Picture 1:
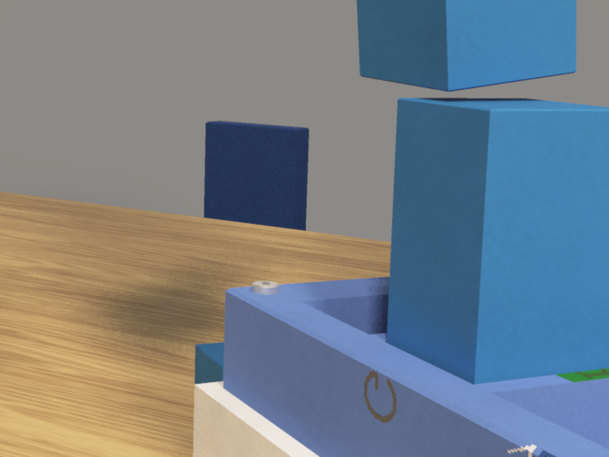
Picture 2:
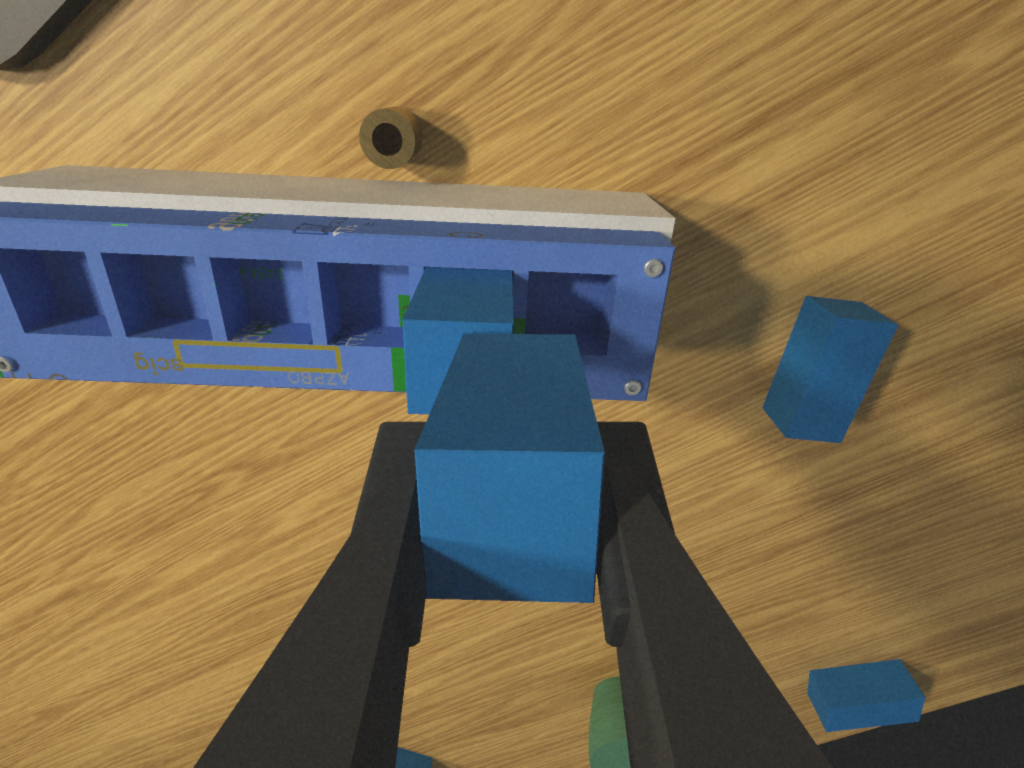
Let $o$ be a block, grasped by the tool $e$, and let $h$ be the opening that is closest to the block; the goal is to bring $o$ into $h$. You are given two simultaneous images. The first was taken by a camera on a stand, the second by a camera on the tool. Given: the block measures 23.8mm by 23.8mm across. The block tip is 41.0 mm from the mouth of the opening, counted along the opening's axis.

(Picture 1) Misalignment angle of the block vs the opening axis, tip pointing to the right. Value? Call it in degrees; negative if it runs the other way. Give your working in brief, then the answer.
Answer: Tip at (465, 75)
10 mm back along its center line: (464, 9)
If it were straight, that would be at (469, 9)
The difference has a component of 5.1 px to the left
At about 6.56 px/mm, that's 5.1 / 6.56 = 0.8 mm
Its tail end leans asin(0.8 / 10) = 5° that way, so its tip points to the right
Answer: 5
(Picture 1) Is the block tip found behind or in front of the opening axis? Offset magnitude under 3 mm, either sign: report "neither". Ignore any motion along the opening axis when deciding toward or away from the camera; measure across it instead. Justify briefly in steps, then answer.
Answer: Picture 1: tip at (465, 75), opening at (396, 311)
Picture 2: tip at (518, 385), opening at (569, 315)
Let g be the gap along the axis, d the offset away from picture 1's camera, and s the offset to the right in picture 1
s ≈ 9.2 mm
In picture 1 it looks 37.2 mm out along the axis: 0.97 g + 0.23 d - 0.01 s = 37.2
In picture 2 it looks 12.0 mm out along the axis: 0.38 g + 0.73 d + 0.57 s = 12.0
Solving: g = 41.4 mm, d = -12.3 mm
Answer: In front
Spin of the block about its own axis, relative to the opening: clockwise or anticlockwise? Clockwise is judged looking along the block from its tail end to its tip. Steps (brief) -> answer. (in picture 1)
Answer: Across its tip, its midline runs from (401, 84) to (525, 66)
Matched to the opening, that would run from (399, 83) to (527, 66)
So it's rolled about 3° anticlockwise
Answer: Anticlockwise
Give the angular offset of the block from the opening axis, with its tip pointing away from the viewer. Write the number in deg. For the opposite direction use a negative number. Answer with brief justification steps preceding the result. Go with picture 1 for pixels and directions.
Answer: If it were straight, the block would be seen about 88° from end-on
It's seen about 82° from end-on
Its tail end leans 88 - 82 = 6° toward the viewer, so its tip points away from the viewer
Answer: 6
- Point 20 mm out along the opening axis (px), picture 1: (401, 196)
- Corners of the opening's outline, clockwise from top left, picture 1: (300, 301), (419, 291), (498, 322), (369, 334)
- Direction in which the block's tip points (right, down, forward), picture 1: [0.06, 0.96, 0.26]
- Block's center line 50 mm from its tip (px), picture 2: (510, 517)
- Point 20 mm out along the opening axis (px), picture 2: (576, 343)
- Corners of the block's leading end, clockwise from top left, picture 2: (463, 333), (574, 334), (570, 434), (466, 433)
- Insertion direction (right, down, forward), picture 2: [-0.01, -0.48, 0.88]
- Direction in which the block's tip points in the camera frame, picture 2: [0.03, -0.37, 0.93]
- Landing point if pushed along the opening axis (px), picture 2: (516, 317)
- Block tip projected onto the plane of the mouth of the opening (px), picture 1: (451, 331)
